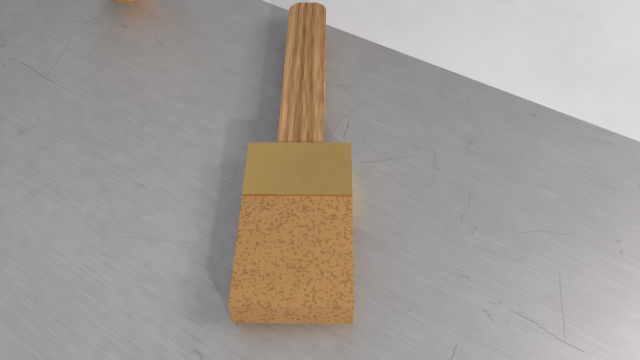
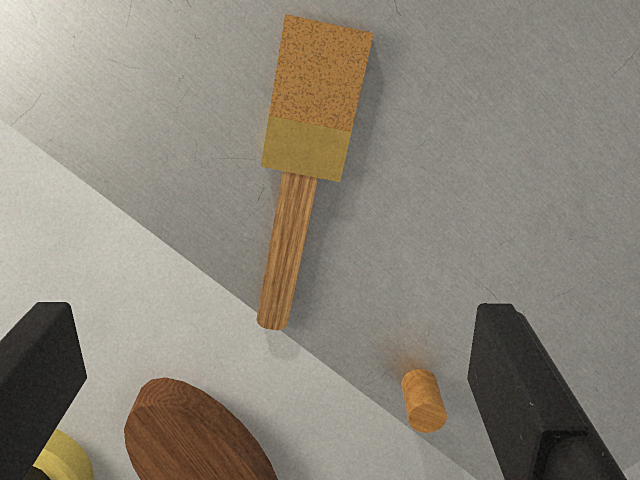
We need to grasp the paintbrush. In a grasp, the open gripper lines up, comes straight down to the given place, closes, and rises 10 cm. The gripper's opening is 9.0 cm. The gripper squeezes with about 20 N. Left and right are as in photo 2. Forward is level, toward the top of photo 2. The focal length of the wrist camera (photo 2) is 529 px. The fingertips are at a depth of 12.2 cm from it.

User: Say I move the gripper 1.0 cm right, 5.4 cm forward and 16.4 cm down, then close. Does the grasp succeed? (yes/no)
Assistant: yes

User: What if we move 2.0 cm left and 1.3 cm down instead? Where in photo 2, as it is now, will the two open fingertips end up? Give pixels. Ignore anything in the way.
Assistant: [20, 311] and [377, 312]
